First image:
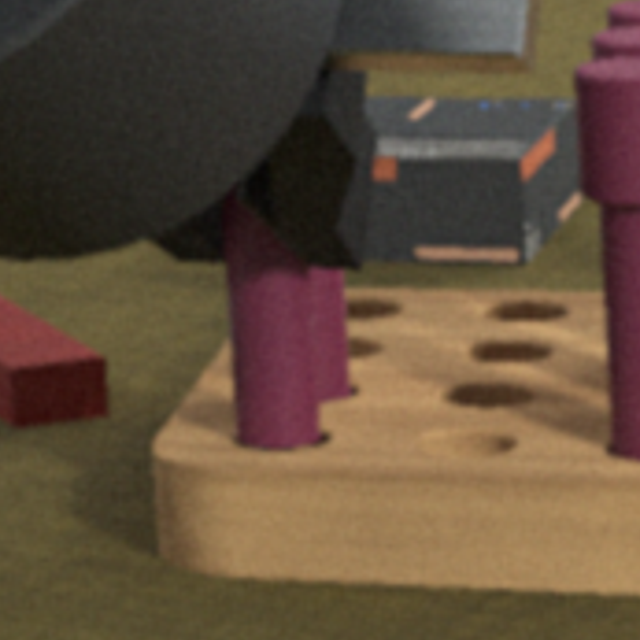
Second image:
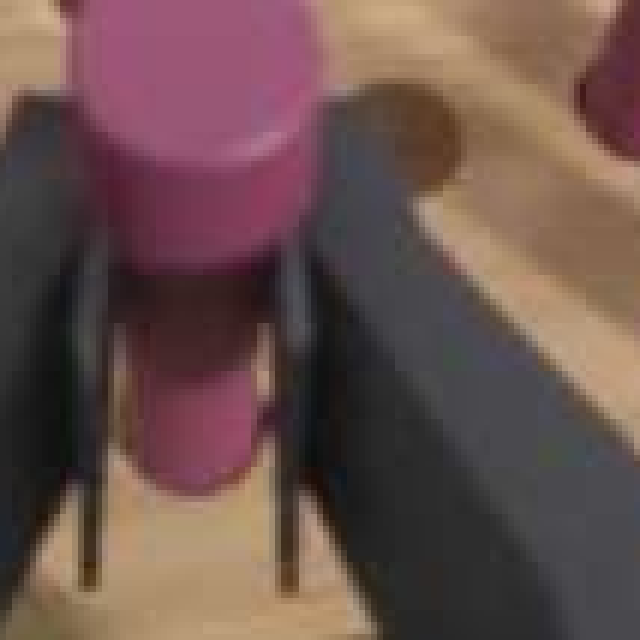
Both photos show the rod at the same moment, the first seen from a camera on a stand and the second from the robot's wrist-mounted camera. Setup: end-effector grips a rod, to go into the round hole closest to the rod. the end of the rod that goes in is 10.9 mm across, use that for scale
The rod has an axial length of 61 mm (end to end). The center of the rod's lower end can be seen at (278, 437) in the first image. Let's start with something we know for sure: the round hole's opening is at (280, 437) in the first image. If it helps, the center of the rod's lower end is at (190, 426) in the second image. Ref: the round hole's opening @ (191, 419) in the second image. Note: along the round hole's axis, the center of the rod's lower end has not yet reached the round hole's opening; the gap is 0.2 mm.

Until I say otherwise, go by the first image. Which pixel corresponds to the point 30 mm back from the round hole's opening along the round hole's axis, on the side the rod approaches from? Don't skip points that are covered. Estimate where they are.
(267, 212)
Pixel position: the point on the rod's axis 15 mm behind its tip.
(271, 325)
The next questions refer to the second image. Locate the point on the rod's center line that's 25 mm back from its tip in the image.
(192, 304)
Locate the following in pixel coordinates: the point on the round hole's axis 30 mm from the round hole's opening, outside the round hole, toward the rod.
(194, 268)
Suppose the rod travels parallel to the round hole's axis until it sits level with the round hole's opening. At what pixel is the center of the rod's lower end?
(190, 427)
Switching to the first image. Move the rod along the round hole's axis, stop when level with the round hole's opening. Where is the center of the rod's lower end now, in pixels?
(278, 438)
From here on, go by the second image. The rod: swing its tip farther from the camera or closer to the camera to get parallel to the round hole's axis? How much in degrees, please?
0°
